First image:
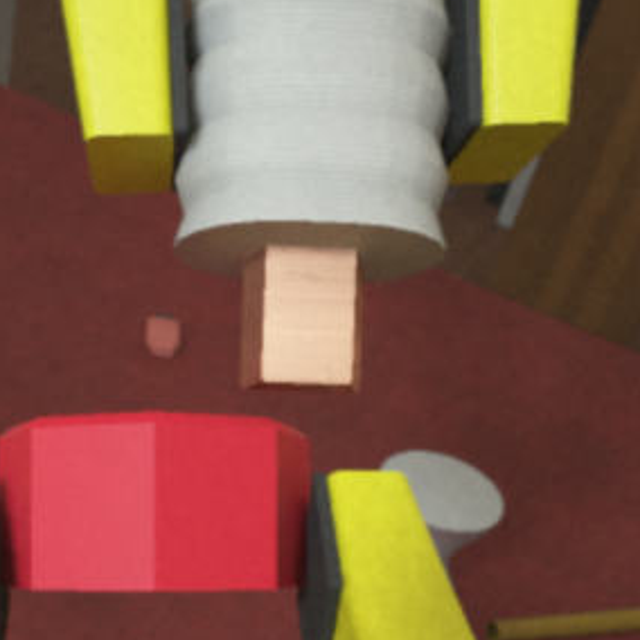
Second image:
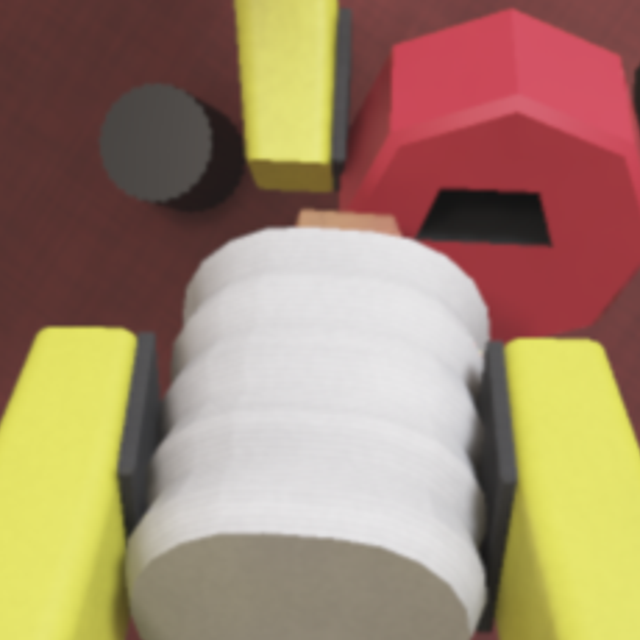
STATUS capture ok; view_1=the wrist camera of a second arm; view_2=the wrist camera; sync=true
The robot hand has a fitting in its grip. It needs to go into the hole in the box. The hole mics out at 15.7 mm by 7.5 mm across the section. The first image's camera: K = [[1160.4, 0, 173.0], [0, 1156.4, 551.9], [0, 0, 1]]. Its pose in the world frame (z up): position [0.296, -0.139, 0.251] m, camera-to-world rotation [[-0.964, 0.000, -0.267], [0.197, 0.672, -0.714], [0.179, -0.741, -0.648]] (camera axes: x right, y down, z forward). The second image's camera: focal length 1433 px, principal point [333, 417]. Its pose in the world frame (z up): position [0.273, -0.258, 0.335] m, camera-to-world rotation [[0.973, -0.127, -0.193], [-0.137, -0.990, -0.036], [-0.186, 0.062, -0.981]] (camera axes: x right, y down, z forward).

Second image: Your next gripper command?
Swing the fitting's back end 2° to the right, pivoting on its tip. Move the fitting 15.2 mm to the right and 1.1 mm away from the viewer. Then guide it straight in.

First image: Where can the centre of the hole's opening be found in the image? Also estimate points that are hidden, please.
[169, 426]

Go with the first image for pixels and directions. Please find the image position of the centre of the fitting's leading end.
[303, 387]

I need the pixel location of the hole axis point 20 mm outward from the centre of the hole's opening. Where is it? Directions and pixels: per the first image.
[169, 252]

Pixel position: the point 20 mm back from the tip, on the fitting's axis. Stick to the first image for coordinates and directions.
[309, 213]

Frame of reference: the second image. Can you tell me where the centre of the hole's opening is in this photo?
[486, 217]

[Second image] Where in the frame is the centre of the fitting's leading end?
[347, 235]

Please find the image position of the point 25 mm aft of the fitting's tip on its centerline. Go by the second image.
[327, 399]

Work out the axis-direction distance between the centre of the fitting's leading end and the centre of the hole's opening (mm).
4.6

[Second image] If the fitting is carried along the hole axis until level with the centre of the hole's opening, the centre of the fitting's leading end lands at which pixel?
[348, 209]

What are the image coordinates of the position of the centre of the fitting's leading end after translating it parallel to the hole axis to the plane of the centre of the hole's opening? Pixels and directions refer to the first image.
[303, 426]
